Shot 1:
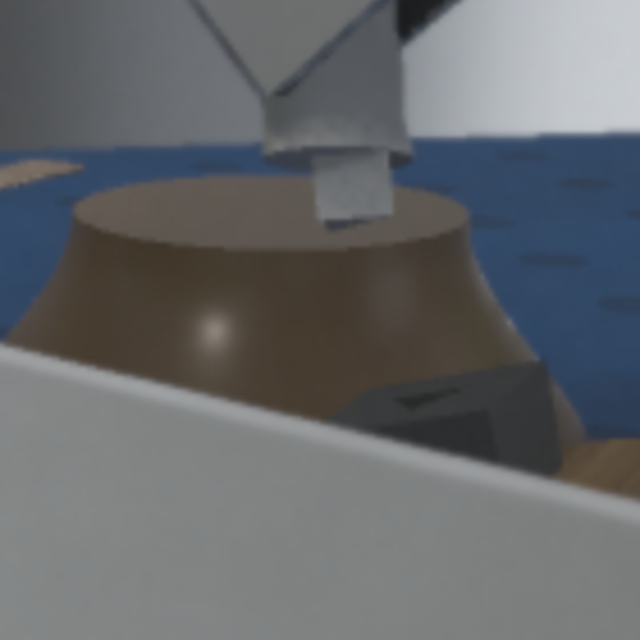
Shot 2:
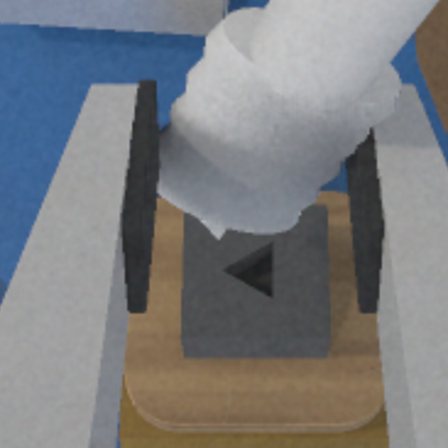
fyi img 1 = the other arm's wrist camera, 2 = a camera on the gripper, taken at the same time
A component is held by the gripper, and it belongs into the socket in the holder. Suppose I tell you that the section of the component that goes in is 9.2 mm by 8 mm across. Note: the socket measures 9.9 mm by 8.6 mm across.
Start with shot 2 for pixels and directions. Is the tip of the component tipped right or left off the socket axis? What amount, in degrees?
15 deg left

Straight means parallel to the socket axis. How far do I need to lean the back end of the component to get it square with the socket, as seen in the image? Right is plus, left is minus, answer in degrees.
-15°

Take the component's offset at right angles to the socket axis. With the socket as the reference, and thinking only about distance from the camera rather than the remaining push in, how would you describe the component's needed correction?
Closer to the camera

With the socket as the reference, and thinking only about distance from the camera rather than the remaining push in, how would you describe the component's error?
Further from the camera than the target

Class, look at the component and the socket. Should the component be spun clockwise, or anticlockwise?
anticlockwise

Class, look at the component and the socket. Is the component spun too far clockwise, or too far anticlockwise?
clockwise
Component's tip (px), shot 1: (347, 222)
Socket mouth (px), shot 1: (425, 398)
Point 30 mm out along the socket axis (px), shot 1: (376, 136)
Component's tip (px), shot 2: (209, 207)
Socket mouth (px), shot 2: (255, 269)
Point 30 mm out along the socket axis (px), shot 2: (256, 206)
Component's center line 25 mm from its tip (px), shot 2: (253, 143)
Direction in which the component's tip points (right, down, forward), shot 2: [-0.26, 0.47, 0.84]
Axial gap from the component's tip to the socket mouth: 22.2 mm
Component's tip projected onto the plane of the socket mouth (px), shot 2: (213, 254)
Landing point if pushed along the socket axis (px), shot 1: (384, 416)

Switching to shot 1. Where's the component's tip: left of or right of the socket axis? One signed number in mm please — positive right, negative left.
-5.0

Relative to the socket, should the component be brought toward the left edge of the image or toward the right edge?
It should be brought toward the right edge.

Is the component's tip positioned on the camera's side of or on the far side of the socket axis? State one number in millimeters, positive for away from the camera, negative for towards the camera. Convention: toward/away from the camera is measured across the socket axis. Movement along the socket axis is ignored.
-5.6

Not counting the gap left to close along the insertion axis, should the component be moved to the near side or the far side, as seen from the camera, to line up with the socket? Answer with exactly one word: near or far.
far
